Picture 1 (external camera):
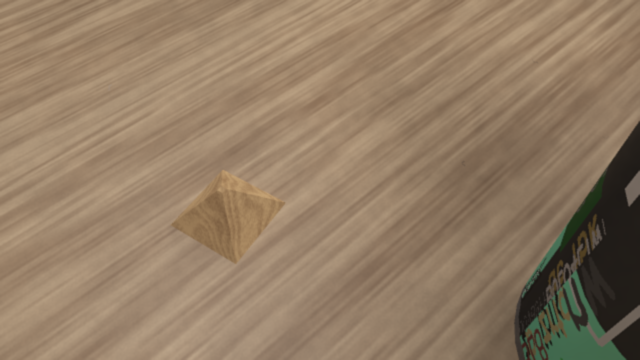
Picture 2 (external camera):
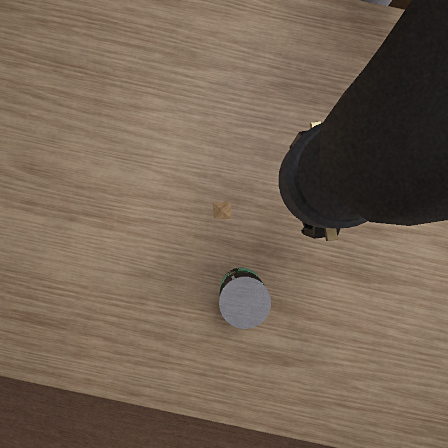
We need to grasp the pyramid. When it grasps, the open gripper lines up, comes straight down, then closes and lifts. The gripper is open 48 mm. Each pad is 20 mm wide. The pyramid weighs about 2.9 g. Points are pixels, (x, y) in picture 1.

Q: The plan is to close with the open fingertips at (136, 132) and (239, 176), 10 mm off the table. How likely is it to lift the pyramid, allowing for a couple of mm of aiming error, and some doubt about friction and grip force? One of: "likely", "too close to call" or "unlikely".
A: unlikely
